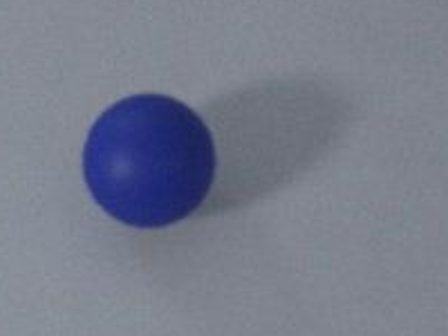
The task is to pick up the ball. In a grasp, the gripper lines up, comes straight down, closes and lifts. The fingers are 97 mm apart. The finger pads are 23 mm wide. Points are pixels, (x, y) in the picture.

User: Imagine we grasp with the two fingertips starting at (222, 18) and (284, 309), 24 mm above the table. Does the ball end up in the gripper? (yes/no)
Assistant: no
